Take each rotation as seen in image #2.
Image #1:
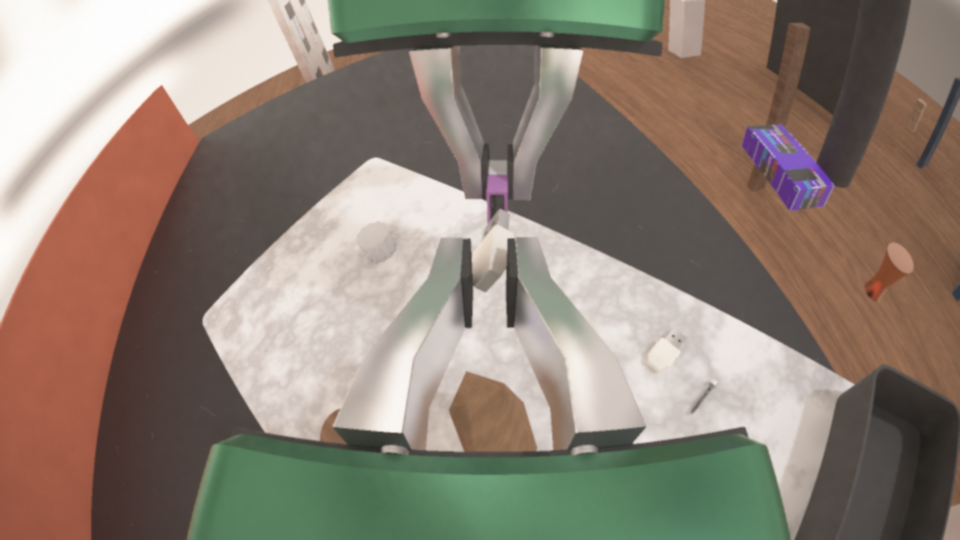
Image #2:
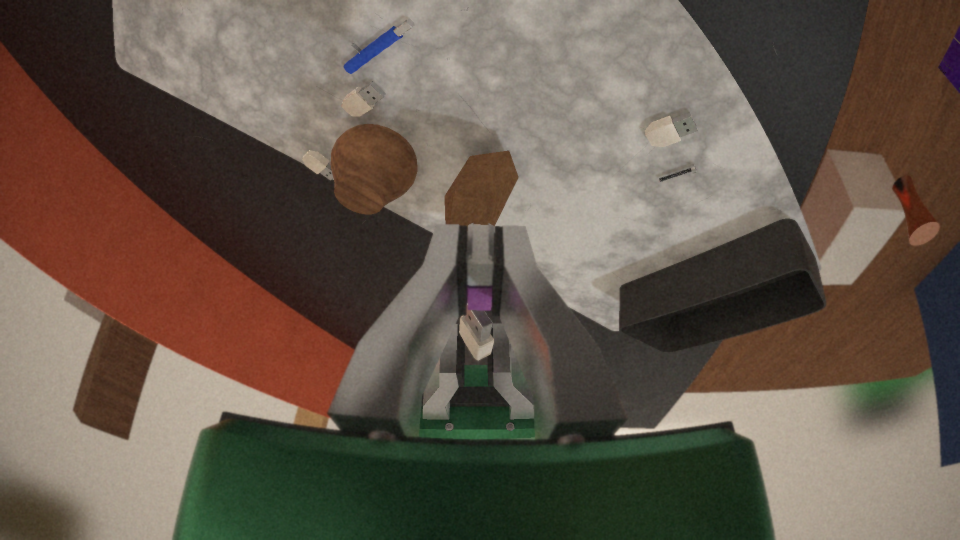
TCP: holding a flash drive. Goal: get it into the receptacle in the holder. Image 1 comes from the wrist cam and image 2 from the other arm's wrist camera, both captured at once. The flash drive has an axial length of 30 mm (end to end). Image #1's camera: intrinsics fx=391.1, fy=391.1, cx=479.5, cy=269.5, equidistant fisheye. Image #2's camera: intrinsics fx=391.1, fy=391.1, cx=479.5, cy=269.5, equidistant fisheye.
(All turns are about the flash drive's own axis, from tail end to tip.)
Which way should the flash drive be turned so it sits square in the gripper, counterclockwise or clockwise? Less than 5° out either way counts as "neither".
clockwise
